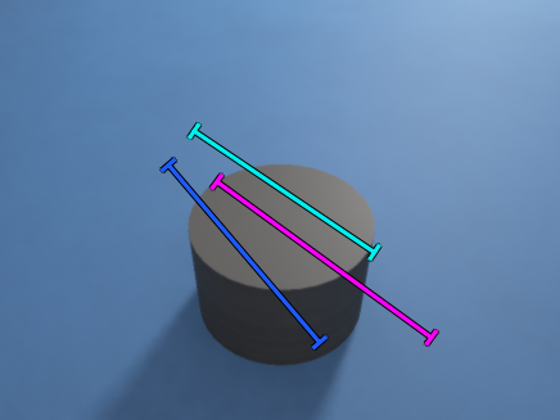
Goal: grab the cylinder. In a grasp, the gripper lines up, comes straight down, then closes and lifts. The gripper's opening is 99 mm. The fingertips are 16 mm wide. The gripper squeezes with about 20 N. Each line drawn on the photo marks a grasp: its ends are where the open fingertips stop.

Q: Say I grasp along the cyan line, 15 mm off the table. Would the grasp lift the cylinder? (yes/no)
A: no
